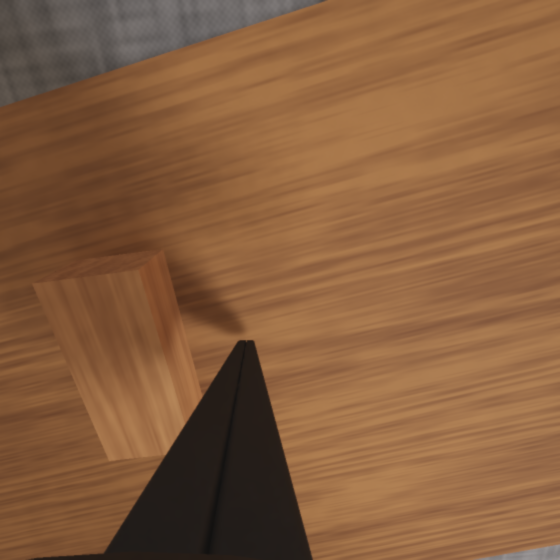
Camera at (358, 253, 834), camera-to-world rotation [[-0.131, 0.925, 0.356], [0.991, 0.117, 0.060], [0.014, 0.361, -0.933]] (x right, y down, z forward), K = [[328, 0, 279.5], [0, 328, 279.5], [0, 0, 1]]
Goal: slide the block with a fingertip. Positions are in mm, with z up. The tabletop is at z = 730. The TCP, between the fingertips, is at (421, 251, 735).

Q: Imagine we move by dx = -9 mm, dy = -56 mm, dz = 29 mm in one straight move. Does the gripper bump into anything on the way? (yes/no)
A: yes
